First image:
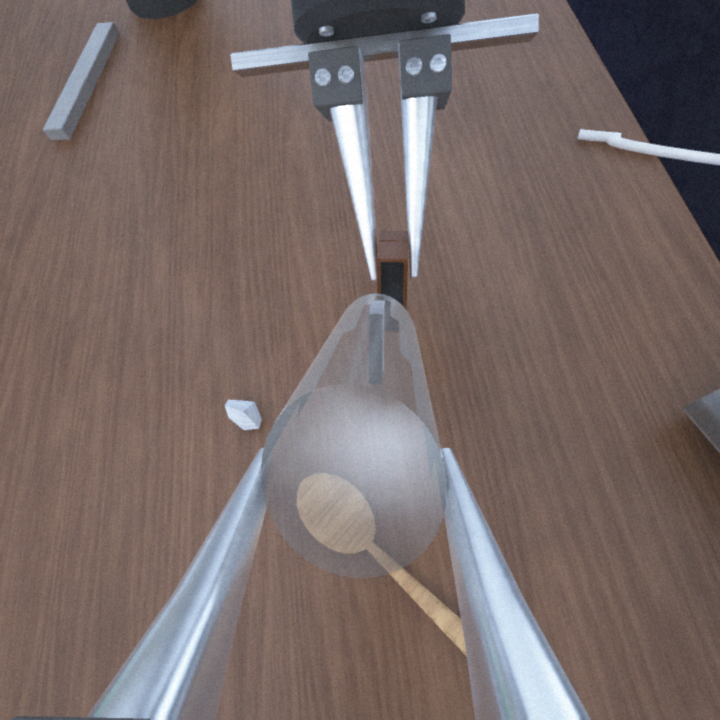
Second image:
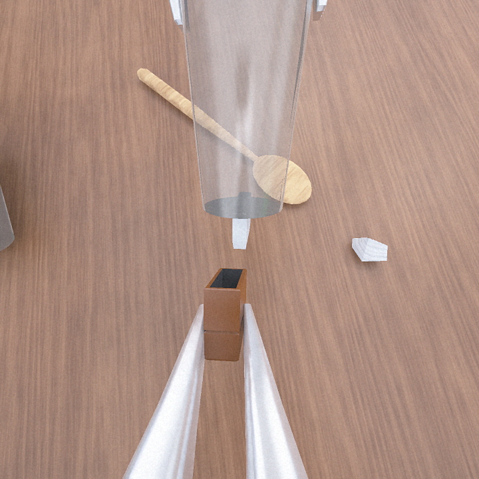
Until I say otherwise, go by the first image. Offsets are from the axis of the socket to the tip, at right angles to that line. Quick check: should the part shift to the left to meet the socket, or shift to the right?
It should shift to the right.
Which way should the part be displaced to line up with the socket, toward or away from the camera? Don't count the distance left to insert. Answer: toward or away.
toward
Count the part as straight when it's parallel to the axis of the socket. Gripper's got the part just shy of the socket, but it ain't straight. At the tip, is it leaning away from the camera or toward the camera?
Away
